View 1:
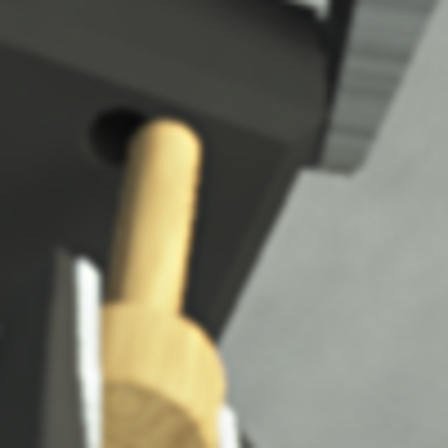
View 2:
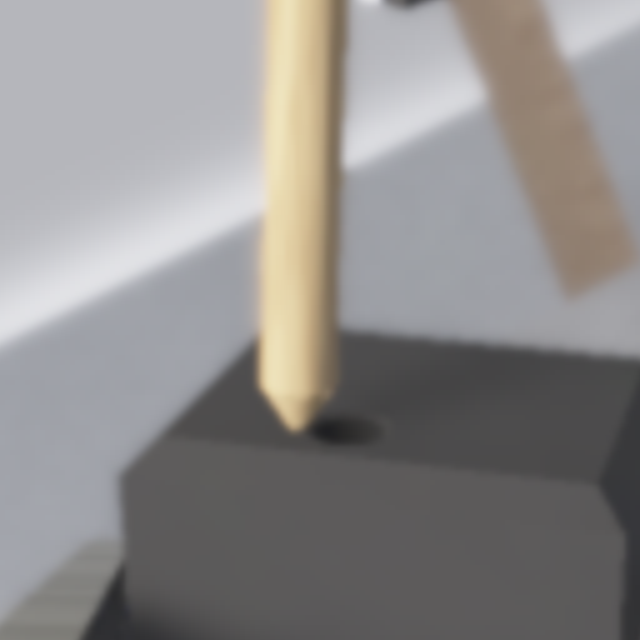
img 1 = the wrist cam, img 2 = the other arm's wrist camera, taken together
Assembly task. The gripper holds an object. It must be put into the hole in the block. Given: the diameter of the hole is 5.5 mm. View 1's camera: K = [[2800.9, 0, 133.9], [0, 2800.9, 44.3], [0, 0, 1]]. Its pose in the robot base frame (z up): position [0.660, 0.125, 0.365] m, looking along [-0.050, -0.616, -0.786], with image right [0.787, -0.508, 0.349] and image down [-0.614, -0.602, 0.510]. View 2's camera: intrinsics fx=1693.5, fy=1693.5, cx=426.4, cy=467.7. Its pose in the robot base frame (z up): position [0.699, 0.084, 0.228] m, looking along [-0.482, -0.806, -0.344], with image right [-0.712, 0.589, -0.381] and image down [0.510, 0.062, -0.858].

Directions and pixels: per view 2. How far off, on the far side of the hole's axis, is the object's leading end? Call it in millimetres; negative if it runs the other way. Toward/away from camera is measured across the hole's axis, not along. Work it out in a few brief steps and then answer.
View 2: tip at (297, 424), hole at (349, 427)
View 1: tip at (167, 131), hole at (121, 140)
Let g be the gap along the axis, d the offset away from view 2's camera, and s the offset to the right in view 2
s ≈ -3.6 mm
In view 2 it looks 0.3 mm out along the axis: 0.91 g + 0.4 d + 0.01 s = 0.3
In view 1 it looks -0.9 mm out along the axis: 0.49 g + 0.87 d + 0.01 s = -0.9
Solving: g = 1.1 mm, d = -1.6 mm
Final answer: -1.6
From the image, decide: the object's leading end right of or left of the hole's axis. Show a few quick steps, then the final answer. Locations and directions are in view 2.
Tip at (297, 424), hole at (349, 427)
Gap along the axis ≈ 1.1 mm
Pushed straight in, it lands at (298, 438)
Its miss has a component of 51.0 px left
Scale that way ≈ 13.97 px/mm
Offset = 51.0 / 13.97 = 3.7 mm
Final answer: Left
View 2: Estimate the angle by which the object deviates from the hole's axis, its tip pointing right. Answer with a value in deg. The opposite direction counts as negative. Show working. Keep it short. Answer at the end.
Tip at (297, 424)
20 mm back along its center line: (305, 145)
If it were straight, that would be at (288, 146)
The difference has a component of 16.7 px right
At about 15.18 px/mm, that's 16.7 / 15.18 = 1.1 mm
Its back end leans asin(1.1 / 20) = 3° that way, so its tip points left
Final answer: -3
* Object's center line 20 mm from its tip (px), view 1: (147, 266)
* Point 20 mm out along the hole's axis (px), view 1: (112, 270)
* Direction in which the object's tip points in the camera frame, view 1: [0.08, -0.47, 0.88]
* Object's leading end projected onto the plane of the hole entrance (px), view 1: (167, 125)
